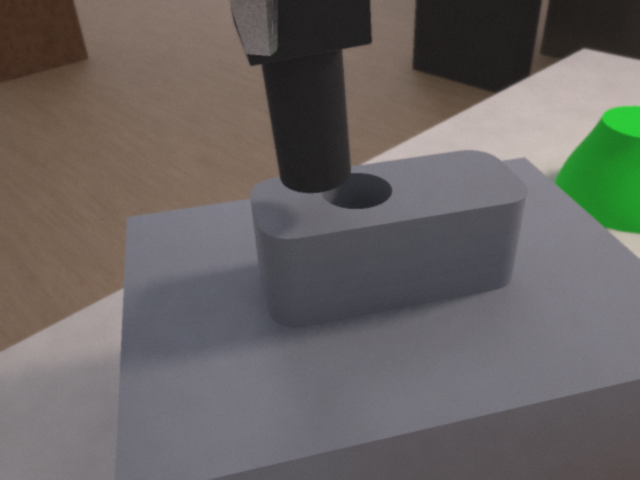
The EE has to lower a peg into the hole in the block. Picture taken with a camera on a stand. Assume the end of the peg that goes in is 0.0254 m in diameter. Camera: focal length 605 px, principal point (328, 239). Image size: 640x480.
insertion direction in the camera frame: [0.03, 0.82, 0.57]
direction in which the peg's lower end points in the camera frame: [0.08, 0.76, 0.64]
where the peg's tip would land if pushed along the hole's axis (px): (317, 208)
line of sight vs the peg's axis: 57°
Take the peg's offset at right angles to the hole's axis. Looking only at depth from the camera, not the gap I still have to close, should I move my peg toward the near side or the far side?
Toward the far side.
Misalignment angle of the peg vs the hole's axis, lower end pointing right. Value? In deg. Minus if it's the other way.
3
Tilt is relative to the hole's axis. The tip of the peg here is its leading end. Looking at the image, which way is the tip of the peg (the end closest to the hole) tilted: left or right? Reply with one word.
right
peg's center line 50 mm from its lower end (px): (298, 33)
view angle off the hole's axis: 60°
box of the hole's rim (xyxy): [321, 173, 392, 209]
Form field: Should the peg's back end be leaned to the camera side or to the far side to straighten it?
The back end should be leaned 5° to the far side.
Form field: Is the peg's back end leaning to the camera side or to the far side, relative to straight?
The back end leans 5° to the camera side.
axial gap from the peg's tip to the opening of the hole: 15.2 mm
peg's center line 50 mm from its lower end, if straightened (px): (308, 28)
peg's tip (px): (315, 172)
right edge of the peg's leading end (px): (351, 169)
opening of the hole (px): (356, 190)
